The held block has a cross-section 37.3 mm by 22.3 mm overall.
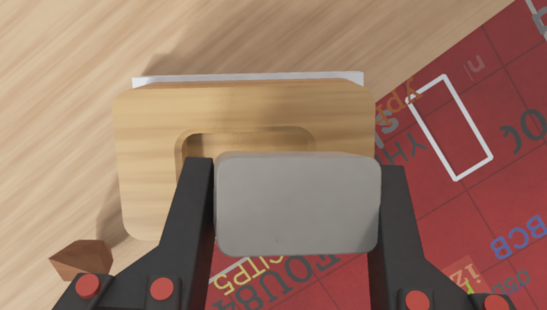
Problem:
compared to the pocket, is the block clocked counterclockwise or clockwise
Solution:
clockwise

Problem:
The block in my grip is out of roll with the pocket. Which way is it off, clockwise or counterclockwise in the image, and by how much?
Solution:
Clockwise, by 3°.

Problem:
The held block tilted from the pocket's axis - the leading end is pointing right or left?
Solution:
left

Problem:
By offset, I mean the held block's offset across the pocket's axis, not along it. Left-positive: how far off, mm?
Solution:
-11 mm

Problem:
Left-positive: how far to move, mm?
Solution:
11 mm

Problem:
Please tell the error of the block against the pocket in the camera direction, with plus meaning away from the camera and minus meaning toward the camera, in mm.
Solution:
-1 mm

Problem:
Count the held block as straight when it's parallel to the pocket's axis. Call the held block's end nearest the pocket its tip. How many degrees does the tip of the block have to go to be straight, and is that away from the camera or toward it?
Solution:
10°, toward the camera

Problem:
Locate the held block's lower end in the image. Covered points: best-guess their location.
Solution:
(284,193)

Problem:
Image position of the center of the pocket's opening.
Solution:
(246,172)

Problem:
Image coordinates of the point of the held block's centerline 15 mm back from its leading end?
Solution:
(296,202)

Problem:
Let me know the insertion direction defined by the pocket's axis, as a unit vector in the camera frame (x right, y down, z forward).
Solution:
[0.00, -0.22, 0.97]

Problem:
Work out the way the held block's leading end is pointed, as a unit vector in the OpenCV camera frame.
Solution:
[-0.16, -0.06, 0.99]

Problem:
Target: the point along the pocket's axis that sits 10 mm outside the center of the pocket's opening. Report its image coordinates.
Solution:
(244,181)

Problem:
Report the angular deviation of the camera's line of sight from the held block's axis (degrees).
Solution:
13

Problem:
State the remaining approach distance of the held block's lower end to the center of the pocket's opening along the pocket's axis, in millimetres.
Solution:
22 mm

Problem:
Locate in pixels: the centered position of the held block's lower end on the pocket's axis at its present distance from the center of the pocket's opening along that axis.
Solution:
(241,194)

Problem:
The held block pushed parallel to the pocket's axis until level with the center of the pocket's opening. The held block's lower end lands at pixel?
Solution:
(282,171)

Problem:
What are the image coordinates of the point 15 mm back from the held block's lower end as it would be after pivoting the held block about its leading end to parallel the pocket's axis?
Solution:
(286,212)

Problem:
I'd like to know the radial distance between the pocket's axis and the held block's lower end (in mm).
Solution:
11
